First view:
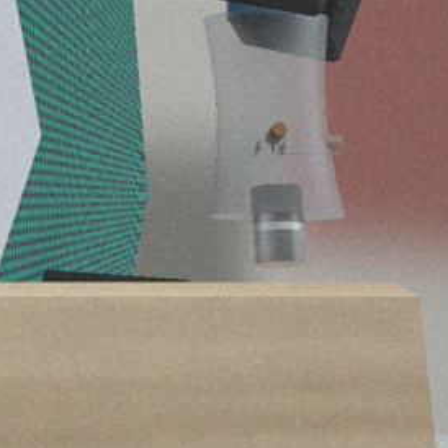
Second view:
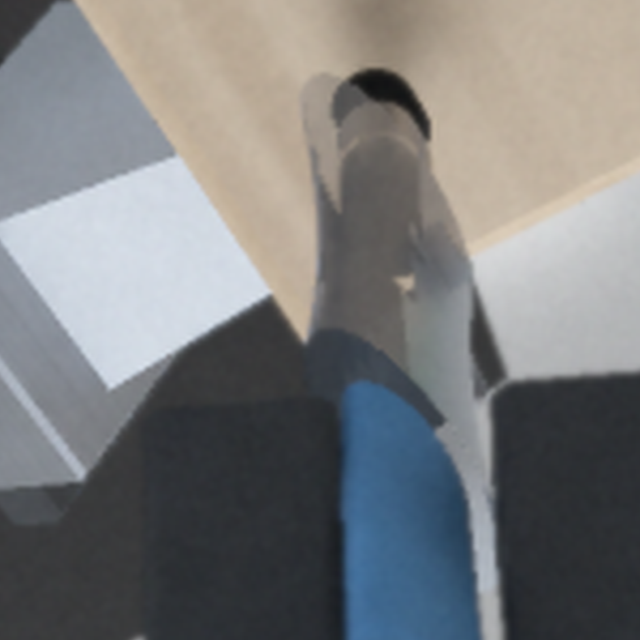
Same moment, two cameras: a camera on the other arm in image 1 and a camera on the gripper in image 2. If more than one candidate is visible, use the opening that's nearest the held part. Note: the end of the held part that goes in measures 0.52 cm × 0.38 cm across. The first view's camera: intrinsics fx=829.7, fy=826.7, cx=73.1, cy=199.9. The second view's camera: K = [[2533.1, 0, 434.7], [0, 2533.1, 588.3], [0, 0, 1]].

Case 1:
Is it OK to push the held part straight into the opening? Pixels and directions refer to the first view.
Yes. It's lined up and straight, so push it straight in.

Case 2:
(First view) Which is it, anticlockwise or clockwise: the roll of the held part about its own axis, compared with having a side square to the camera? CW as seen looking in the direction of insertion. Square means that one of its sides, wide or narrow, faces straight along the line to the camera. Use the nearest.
anticlockwise
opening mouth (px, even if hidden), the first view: (283,296)
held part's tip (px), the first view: (280,264)
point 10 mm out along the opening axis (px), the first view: (277,200)
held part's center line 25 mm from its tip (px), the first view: (266,40)
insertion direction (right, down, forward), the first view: [0.00, 0.97, -0.26]
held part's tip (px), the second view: (385,147)
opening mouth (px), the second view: (381,120)
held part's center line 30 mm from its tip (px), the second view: (409,500)
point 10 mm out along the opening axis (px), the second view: (390,215)
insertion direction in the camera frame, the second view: [-0.06, -0.58, 0.81]
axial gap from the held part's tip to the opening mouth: 0.003 m
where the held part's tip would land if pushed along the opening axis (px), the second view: (382,118)
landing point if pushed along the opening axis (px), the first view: (282,296)
